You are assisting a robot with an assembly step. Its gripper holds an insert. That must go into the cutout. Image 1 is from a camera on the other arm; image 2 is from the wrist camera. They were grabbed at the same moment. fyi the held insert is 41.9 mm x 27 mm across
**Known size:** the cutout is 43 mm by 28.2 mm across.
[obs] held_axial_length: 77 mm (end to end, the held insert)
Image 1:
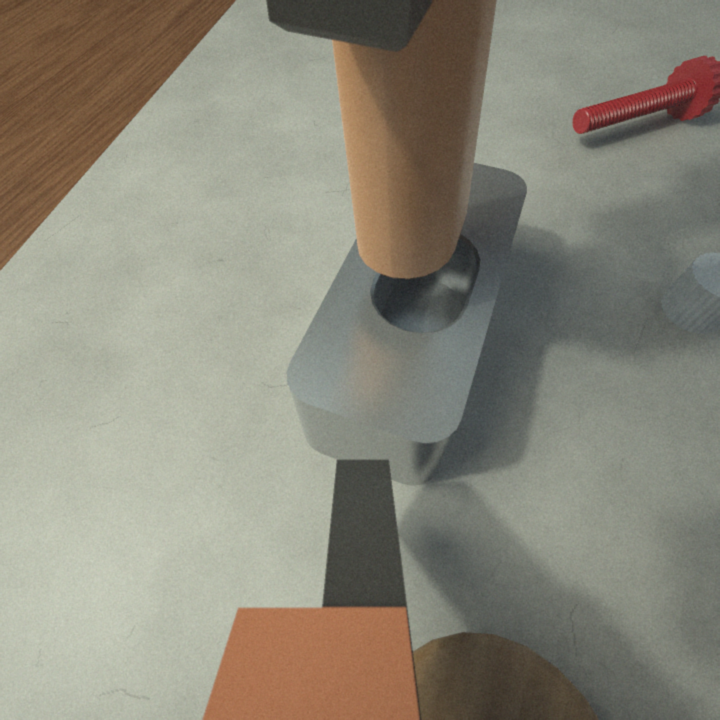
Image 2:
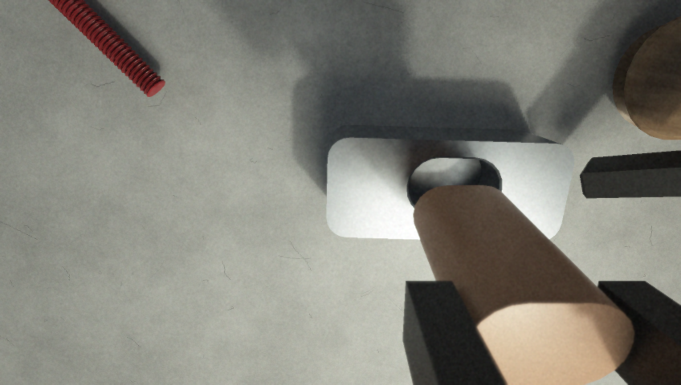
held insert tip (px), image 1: (413, 223)
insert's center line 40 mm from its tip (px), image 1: (416, 73)
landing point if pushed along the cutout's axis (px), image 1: (408, 267)
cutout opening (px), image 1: (426, 275)
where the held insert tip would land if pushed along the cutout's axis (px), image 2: (450, 200)
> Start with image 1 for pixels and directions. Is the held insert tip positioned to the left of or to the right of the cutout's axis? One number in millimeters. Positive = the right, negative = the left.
-6.0
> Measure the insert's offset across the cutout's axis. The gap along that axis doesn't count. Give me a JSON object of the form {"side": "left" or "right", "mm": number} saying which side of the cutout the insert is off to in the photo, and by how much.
{"side": "left", "mm": 6.0}
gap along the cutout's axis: 18.0 mm
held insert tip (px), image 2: (461, 214)
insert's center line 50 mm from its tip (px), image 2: (506, 283)
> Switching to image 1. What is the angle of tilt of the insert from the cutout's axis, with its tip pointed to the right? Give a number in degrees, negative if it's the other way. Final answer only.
4
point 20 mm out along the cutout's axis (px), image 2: (467, 202)
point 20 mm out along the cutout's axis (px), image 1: (434, 226)
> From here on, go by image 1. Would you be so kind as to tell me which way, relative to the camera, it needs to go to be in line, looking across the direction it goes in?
Toward the camera
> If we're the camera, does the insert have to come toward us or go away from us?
toward us
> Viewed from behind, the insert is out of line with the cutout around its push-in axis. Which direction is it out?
Counterclockwise
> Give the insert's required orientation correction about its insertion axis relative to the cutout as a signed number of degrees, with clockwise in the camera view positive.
2°
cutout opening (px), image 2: (454, 188)
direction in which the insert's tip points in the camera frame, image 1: [0.09, 0.53, 0.85]
